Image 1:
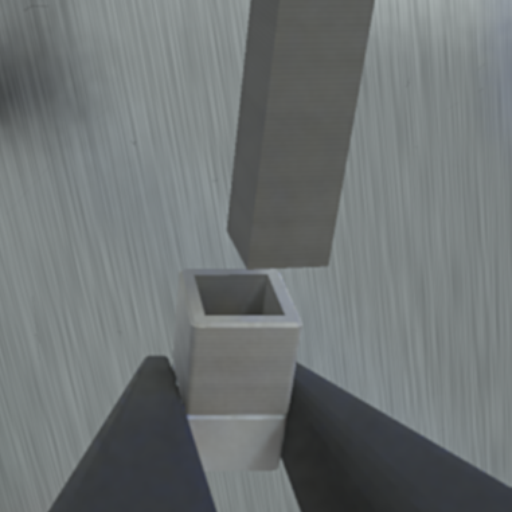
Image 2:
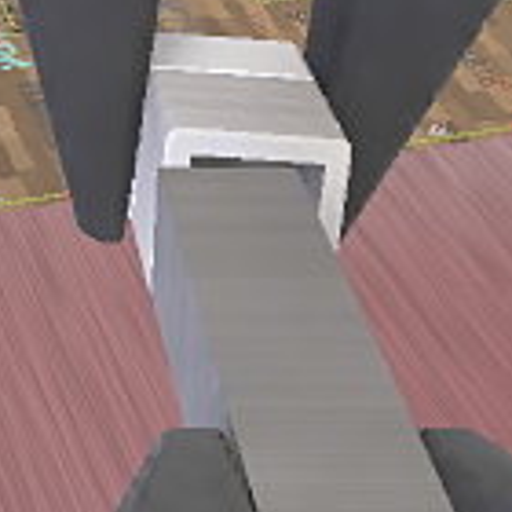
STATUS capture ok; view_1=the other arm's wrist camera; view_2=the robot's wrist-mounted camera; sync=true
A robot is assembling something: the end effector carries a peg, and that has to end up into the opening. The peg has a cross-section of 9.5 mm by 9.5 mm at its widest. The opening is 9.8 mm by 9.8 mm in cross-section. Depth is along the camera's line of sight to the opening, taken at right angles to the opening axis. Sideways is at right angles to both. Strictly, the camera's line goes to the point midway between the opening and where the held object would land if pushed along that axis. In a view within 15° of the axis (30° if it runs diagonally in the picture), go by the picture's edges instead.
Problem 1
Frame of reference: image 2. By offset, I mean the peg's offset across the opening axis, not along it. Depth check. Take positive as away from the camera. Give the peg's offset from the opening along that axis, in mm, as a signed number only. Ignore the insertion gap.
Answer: -3
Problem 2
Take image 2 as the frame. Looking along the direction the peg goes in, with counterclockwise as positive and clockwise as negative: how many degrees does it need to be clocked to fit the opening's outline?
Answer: -4°
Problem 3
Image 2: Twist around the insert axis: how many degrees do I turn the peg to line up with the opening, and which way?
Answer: 4°, clockwise
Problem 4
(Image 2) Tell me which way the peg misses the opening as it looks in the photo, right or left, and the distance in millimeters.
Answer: Left, 2 millimeters
